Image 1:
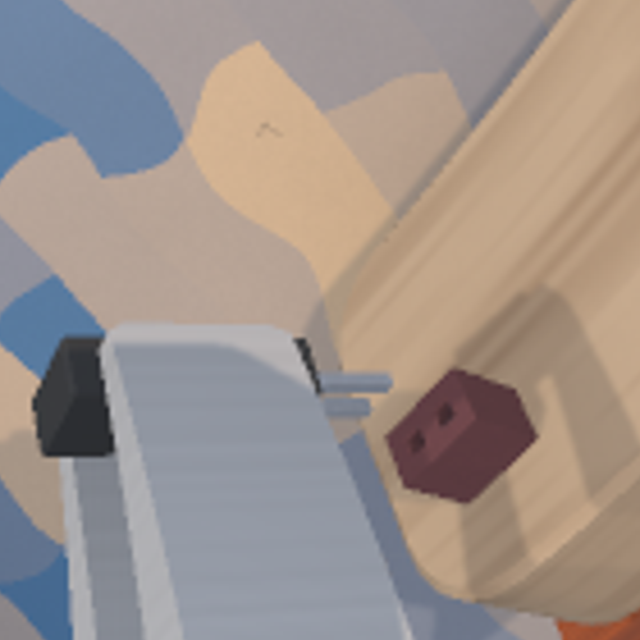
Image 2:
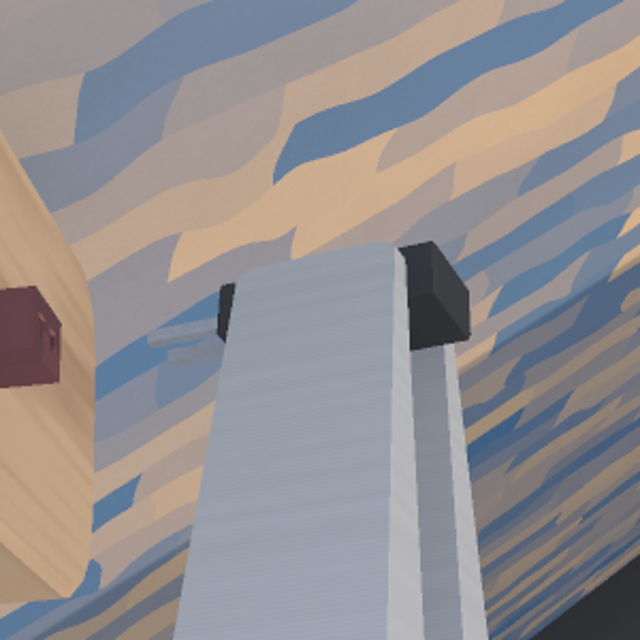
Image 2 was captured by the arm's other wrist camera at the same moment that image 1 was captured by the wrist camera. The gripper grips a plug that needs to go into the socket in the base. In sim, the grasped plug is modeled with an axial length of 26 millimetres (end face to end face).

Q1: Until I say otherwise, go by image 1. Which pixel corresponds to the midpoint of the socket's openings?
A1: (428, 428)
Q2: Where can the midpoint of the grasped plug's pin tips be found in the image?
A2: (377, 395)
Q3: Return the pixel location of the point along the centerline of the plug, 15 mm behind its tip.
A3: (196, 397)
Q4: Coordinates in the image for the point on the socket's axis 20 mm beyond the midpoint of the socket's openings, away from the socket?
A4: (241, 372)
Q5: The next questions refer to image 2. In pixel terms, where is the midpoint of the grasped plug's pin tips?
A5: (160, 349)
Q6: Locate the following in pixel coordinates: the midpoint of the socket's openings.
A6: (47, 335)
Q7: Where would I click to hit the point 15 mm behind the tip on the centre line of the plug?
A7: (326, 315)
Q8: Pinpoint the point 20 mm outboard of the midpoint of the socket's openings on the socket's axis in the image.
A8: (288, 311)
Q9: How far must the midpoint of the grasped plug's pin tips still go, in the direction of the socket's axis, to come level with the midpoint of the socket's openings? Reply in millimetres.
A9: 8.9 mm
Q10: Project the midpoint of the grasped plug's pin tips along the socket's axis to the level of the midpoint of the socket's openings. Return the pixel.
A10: (54, 359)
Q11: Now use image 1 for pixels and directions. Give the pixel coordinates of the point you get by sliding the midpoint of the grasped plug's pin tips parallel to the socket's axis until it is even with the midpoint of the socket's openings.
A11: (454, 419)
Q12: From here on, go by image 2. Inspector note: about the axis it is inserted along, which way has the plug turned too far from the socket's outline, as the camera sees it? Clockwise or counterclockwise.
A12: clockwise
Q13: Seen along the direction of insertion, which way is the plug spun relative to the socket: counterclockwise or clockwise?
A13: It's spun clockwise.
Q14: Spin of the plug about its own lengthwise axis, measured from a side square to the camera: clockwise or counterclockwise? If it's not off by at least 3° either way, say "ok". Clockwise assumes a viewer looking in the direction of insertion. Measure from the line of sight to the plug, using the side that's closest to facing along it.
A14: clockwise
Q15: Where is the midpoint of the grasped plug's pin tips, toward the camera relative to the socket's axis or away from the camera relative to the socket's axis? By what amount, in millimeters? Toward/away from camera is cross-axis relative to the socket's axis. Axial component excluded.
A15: 2.0 mm away
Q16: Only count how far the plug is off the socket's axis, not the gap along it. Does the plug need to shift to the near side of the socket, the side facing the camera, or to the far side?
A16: near
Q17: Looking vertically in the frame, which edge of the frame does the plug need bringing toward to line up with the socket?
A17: The top edge
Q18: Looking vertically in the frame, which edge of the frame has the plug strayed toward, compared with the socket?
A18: The bottom edge
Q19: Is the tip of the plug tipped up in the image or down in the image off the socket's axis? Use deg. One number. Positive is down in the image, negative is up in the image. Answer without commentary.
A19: +5
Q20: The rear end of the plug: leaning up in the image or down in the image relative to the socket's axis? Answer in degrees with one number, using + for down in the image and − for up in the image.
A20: -5
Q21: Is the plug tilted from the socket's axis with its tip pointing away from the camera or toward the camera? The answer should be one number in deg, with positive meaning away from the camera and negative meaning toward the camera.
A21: +17
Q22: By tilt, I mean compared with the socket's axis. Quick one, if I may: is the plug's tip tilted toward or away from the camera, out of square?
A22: Away
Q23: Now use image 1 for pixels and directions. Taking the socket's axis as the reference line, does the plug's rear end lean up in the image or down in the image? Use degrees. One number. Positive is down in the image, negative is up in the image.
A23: +14
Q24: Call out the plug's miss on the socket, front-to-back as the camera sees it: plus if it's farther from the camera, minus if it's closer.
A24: -2.5 mm
